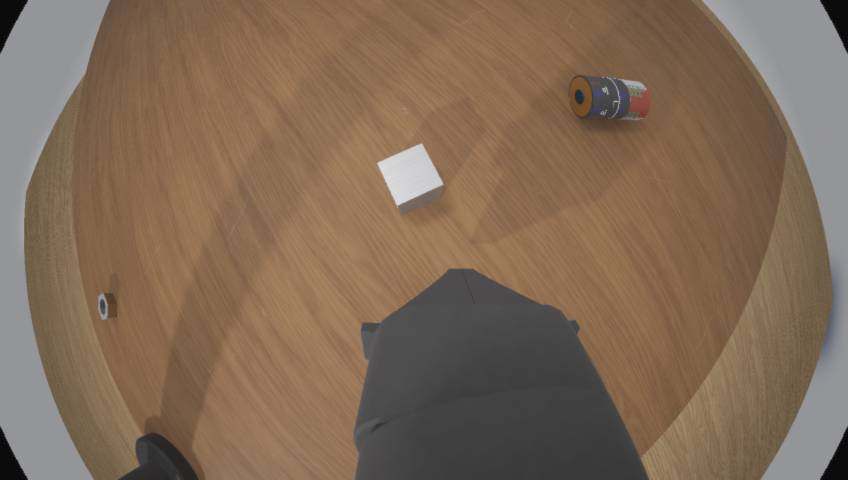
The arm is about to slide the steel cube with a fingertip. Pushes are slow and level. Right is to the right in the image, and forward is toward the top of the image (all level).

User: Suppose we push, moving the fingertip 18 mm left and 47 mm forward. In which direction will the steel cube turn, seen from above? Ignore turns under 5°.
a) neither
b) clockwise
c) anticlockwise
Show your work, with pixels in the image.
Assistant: The push goes from (460, 272) to (427, 189).
In the image, it goes mostly up.
The center of mass is at (411, 181).
The push's line passes right of the center of mass.
Pushing up, right of the center of mass, turns it counterclockwise.
Answer: c

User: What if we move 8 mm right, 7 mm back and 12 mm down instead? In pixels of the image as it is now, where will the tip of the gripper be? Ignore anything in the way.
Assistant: (471, 284)

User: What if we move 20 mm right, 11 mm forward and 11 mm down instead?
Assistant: (491, 254)

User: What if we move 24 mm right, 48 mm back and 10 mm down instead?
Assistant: (496, 350)
